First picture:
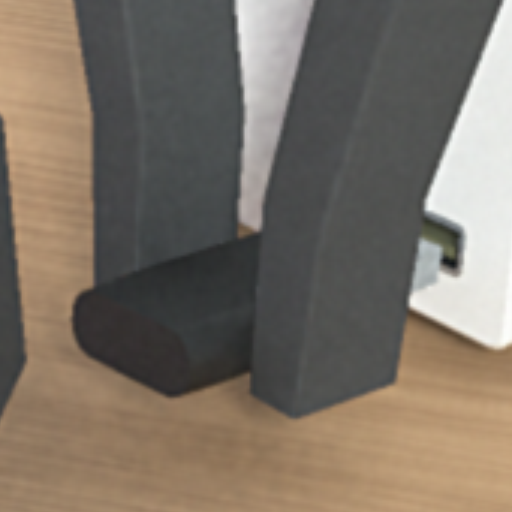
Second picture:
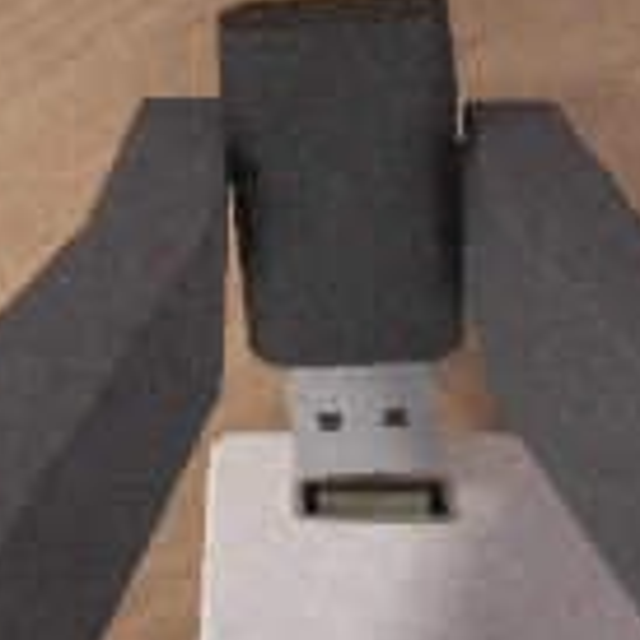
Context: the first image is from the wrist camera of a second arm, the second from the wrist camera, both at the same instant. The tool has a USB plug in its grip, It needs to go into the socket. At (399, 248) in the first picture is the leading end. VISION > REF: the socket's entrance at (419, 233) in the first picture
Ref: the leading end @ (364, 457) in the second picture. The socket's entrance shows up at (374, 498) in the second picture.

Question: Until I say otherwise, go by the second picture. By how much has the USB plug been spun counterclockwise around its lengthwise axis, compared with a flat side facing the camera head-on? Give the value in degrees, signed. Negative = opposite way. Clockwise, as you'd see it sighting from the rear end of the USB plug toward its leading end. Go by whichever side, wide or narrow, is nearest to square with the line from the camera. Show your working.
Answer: Across its leading end, its midline runs from (294, 460) to (435, 453)
Square to the camera, that would run from (294, 459) to (436, 454)
So it's rolled about 1° counterclockwise
Answer: 1
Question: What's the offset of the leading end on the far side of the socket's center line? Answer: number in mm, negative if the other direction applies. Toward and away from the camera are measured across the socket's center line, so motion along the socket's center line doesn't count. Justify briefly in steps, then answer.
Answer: The second picture: leading end at (364, 457), socket at (374, 498)
The first picture: leading end at (399, 248), socket at (419, 233)
Let g be the gap along the axis, d the offset away from the second picture's camera, and s the offset to the right in the second picture
s ≈ -0.9 mm
In the second picture it looks 3.3 mm out along the axis: 0.78 g + 0.63 d = 3.3
In the first picture it looks 0.9 mm across the axis (down is positive): 0.8 d - 0.6 s = 0.9
Solving: g = 3.9 mm, d = 0.4 mm
Answer: 0.4
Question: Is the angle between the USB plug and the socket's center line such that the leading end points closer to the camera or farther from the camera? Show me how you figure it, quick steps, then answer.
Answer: If it were straight, the USB plug would be seen about 53° from end-on
It's seen about 51° from end-on
Its rear end leans 53 - 51 = 2° closer to the camera, so its leading end points farther from the camera
Answer: Farther
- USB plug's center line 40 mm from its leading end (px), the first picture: (138, 340)
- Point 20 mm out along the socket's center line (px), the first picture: (289, 275)
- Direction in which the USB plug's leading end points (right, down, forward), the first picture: [0.65, -0.19, 0.74]
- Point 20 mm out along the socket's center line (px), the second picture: (377, 299)
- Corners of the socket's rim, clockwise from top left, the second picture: (301, 479), (443, 481), (450, 517), (303, 516)
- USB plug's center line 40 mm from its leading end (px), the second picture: (332, 26)
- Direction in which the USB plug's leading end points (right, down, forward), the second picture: [0.12, 0.91, 0.40]
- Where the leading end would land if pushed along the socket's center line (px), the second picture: (364, 494)
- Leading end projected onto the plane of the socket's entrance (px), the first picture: (424, 240)
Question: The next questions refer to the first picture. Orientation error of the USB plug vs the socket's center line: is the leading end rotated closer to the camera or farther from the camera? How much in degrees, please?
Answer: Farther, 4°
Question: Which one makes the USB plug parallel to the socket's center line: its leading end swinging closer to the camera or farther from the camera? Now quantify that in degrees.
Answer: Closer, 4°
